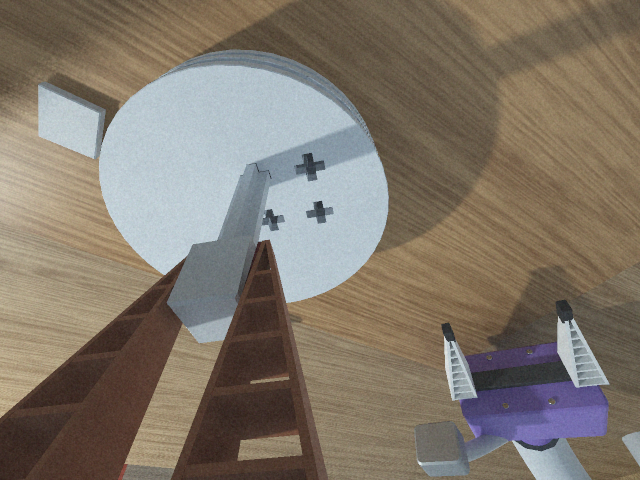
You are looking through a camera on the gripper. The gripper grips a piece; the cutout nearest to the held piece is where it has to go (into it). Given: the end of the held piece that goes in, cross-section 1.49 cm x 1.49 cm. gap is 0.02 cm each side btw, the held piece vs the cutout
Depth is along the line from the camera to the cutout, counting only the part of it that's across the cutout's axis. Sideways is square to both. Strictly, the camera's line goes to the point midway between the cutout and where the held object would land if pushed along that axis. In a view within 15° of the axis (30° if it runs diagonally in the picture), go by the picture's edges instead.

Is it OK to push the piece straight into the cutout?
Yes. It's lined up and straight, so slide it straight in.
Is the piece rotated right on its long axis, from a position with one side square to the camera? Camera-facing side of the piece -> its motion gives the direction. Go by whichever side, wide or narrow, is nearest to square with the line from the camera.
no
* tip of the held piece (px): (255, 177)
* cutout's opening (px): (255, 177)
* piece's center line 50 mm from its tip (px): (238, 239)
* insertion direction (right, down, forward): [-0.02, -0.65, 0.76]
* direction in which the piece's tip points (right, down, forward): [-0.03, -0.65, 0.76]
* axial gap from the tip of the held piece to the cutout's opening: 0.000 m
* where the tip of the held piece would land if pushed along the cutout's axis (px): (255, 177)
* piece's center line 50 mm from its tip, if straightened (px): (238, 240)
